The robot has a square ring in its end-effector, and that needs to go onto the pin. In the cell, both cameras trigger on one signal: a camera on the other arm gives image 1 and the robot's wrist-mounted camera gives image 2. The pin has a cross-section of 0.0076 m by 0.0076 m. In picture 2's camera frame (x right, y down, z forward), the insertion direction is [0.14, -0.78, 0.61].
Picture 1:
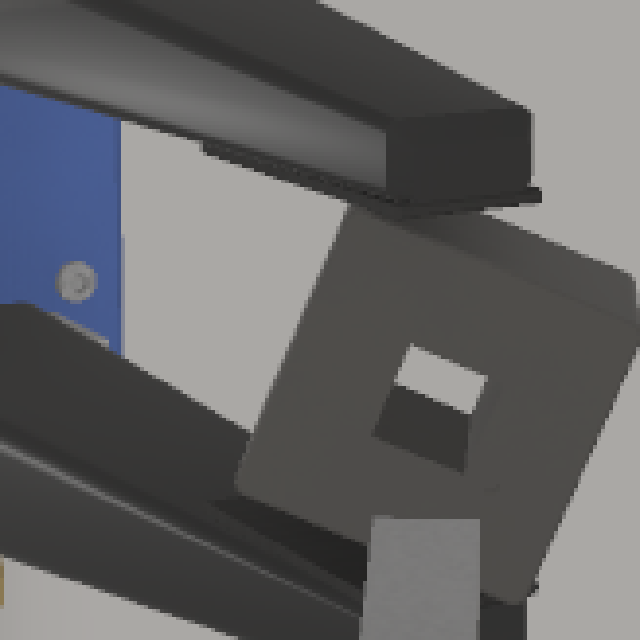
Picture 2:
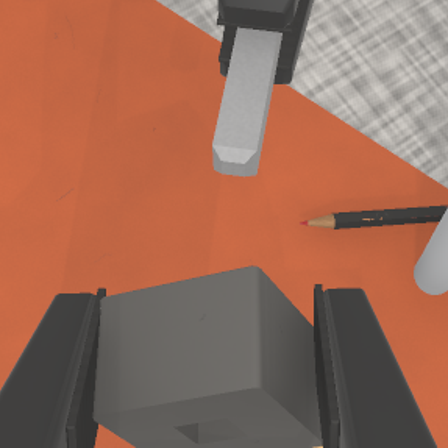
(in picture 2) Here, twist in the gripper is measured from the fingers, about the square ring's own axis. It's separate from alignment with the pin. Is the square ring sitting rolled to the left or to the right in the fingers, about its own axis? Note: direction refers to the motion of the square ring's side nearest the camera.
Left
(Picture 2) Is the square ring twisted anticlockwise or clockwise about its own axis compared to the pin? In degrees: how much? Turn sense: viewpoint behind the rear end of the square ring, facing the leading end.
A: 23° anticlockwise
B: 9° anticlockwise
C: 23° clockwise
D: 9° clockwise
A
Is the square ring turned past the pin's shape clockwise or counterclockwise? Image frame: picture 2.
counterclockwise
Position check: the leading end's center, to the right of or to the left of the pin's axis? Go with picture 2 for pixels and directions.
Right
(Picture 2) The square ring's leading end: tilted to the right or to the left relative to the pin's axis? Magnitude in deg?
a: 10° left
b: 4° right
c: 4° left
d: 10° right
a
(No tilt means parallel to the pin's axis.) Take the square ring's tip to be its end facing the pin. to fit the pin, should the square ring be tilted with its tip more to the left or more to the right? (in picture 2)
right
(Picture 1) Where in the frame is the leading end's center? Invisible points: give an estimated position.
(437, 410)
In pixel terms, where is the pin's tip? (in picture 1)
(427, 554)
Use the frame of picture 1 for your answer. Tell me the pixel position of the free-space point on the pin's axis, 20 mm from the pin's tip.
(435, 433)
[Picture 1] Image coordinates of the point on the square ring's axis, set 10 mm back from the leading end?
(442, 378)
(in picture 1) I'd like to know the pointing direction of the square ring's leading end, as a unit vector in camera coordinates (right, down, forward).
[-0.01, 0.18, -0.98]
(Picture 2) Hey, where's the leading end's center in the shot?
(212, 315)
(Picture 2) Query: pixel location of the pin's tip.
(233, 168)
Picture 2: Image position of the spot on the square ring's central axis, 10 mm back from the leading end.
(212, 377)
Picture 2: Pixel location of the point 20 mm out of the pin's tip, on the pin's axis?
(212, 273)
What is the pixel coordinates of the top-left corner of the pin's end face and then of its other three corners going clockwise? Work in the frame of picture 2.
(221, 160), (244, 163), (244, 176), (221, 173)
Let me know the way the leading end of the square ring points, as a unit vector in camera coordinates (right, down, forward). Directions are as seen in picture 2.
[-0.03, -0.80, 0.60]
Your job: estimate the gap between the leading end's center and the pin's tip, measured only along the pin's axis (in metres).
0.0270
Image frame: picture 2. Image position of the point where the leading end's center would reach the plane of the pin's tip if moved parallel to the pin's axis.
(240, 169)
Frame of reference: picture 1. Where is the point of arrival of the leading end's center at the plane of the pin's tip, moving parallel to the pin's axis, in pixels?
(426, 570)
